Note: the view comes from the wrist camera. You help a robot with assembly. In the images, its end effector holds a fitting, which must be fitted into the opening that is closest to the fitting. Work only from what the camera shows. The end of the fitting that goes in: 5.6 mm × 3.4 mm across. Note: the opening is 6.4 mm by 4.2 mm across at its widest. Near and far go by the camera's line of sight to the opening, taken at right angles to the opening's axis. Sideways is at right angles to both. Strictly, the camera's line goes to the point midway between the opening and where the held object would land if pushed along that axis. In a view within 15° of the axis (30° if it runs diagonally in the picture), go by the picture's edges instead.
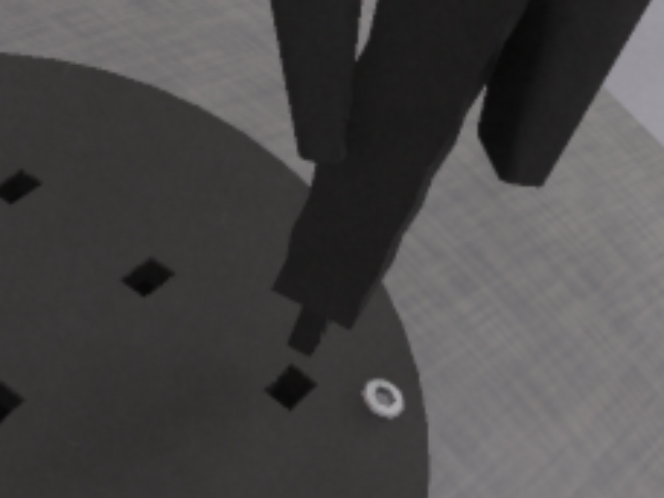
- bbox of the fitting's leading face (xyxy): [286, 319, 327, 358]
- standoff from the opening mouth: 10.4 mm

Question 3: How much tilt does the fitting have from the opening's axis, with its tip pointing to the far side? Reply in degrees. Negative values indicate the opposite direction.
0
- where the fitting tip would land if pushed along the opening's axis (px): [280, 379]

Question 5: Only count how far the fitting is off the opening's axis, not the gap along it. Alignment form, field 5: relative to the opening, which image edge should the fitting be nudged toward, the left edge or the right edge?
Right edge

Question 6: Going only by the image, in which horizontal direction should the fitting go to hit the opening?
Rightward

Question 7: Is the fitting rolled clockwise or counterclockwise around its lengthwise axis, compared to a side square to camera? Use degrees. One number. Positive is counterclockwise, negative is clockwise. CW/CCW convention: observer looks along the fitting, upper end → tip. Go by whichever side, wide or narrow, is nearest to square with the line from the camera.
-7
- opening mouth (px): [291, 387]

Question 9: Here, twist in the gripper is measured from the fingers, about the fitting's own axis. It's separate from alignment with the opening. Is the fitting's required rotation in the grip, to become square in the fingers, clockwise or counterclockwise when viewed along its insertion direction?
Counterclockwise
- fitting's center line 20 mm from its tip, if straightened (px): [371, 241]
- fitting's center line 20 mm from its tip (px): [354, 230]
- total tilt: 6°
